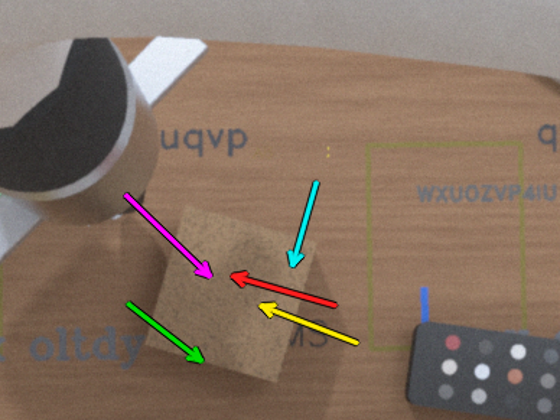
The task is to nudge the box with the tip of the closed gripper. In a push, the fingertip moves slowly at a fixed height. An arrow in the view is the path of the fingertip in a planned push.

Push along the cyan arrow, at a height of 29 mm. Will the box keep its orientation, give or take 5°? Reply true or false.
false
